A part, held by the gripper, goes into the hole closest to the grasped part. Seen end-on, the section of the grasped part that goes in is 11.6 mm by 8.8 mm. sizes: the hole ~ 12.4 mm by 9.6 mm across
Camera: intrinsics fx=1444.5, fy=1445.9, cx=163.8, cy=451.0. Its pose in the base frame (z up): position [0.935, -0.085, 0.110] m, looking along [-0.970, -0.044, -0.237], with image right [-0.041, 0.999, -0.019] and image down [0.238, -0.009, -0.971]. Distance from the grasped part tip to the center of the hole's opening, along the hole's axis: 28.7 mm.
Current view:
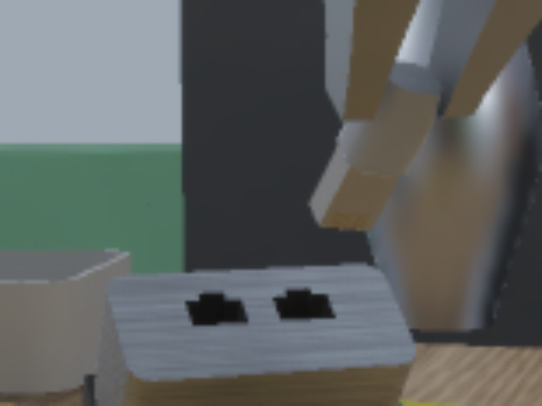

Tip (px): (339, 218)
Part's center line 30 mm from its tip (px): (405, 91)
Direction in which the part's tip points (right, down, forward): [-0.31, 0.66, 0.69]
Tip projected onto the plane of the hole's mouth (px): (309, 323)

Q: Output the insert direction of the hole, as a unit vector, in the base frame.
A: [-0.57, -0.16, -0.81]

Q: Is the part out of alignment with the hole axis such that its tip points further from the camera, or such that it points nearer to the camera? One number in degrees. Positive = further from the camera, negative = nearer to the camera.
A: -6

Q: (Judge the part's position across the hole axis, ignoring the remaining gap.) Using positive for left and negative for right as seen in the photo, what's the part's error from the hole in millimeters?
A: -2.1 mm

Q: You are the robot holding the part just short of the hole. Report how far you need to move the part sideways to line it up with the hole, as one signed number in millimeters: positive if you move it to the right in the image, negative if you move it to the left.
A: -2.1 mm

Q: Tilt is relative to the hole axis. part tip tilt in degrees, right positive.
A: -10

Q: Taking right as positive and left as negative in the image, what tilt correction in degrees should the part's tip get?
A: 10°

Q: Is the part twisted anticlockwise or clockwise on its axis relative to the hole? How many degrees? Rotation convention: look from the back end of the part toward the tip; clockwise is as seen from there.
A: Anticlockwise, 2 degrees

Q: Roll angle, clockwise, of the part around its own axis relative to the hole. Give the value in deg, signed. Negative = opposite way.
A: -2

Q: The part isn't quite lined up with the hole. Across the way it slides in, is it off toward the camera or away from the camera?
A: toward
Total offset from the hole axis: 4.9 mm
